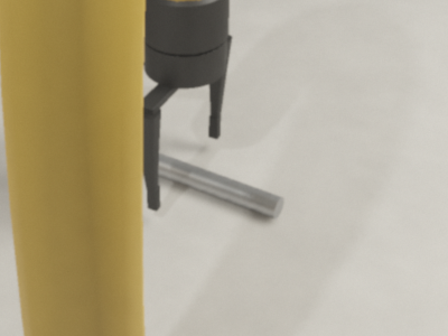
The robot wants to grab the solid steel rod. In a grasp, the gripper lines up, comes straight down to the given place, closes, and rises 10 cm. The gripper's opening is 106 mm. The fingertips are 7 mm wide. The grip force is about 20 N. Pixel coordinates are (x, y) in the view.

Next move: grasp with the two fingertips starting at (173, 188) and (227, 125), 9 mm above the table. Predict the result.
It's held firmly, and lifts cleanly.
